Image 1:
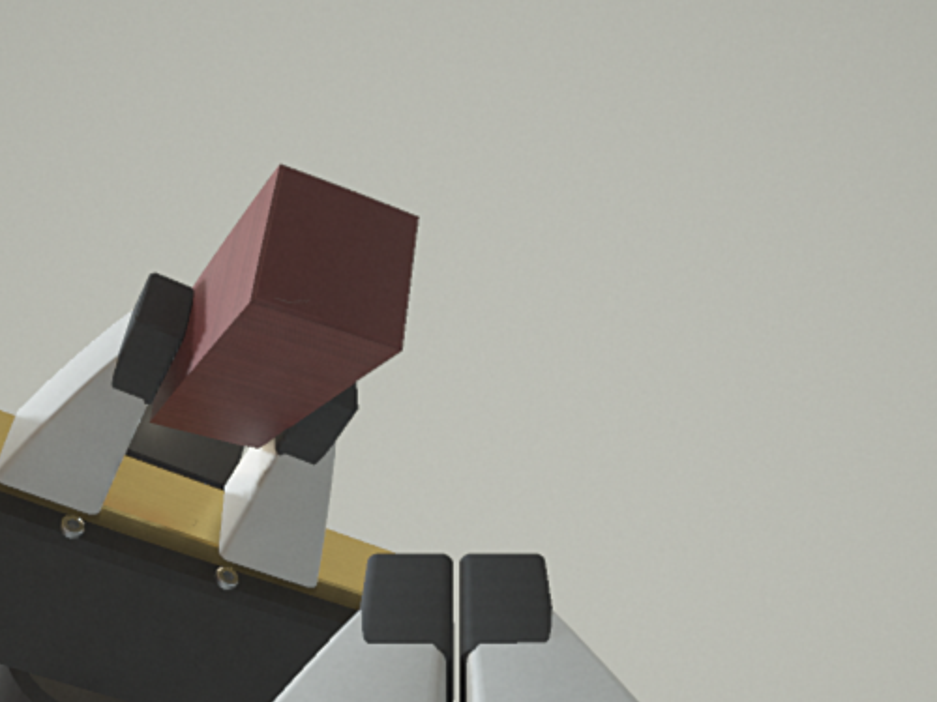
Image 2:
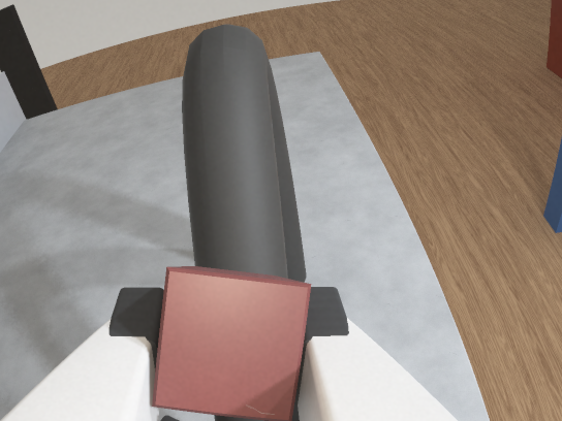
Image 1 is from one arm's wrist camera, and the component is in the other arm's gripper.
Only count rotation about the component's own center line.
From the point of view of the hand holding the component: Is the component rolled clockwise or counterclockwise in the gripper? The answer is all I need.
Clockwise
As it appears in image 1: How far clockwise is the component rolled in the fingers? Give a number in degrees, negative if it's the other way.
-7
